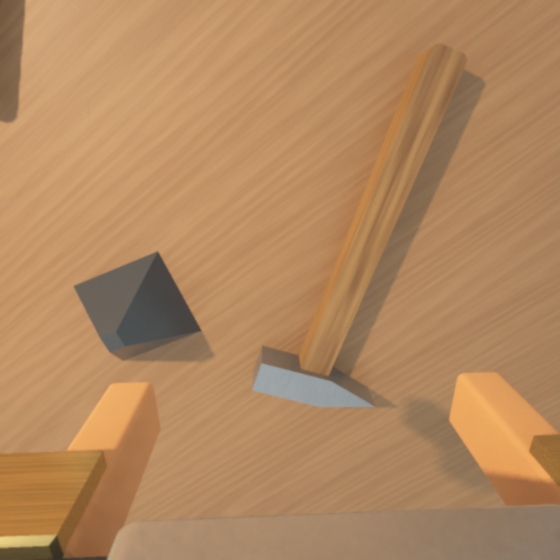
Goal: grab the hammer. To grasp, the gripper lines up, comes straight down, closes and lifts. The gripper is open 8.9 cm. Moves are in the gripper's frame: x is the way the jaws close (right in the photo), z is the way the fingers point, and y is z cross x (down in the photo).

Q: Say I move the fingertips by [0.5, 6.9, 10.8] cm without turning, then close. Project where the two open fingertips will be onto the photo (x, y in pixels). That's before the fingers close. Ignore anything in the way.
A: [228, 377] and [362, 373]

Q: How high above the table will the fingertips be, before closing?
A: 0.8 cm

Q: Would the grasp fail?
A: No.

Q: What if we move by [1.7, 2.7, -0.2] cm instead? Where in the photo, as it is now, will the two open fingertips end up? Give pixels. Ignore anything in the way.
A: [219, 474] and [489, 464]

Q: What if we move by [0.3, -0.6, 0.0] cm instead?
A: [166, 388] and [463, 379]

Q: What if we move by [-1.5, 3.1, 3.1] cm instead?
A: [153, 416] and [366, 409]

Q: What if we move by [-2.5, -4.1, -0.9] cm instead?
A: [16, 293] and [394, 284]

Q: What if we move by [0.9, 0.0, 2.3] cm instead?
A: [203, 360] and [444, 353]

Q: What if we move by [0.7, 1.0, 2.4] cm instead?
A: [200, 383] and [435, 376]

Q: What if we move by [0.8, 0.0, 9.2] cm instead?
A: [223, 289] and [384, 285]
